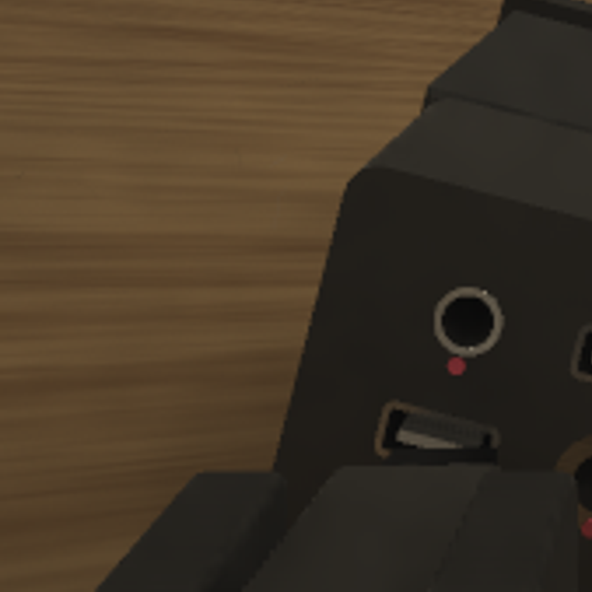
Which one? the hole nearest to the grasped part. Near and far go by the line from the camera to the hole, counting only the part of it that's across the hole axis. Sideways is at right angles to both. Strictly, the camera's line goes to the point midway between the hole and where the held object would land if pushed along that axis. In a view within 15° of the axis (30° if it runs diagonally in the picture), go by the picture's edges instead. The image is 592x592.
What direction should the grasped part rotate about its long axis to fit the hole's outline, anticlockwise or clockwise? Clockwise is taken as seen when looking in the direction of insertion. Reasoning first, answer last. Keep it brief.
Across its tip, its midline runs from (391, 468) to (497, 466)
Matched to the hole, that would run from (393, 454) to (495, 480)
So it's rolled about 15° anticlockwise
Answer: Clockwise
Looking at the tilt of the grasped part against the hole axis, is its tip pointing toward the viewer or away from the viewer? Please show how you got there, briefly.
If it were straight, the grasped part would be seen about 31° from end-on
It's seen about 23° from end-on
Its tail end leans 31 - 23 = 8° toward the viewer, so its tip points away from the viewer
Answer: Away
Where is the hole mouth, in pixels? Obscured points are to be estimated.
(437, 441)
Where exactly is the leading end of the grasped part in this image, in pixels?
(444, 467)
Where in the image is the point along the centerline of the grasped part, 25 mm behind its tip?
(383, 570)
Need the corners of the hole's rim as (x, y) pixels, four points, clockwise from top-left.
(391, 407), (493, 433), (483, 474), (380, 448)
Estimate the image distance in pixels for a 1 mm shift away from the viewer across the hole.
8.5
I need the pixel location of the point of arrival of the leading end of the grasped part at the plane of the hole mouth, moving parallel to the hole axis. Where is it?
(454, 448)
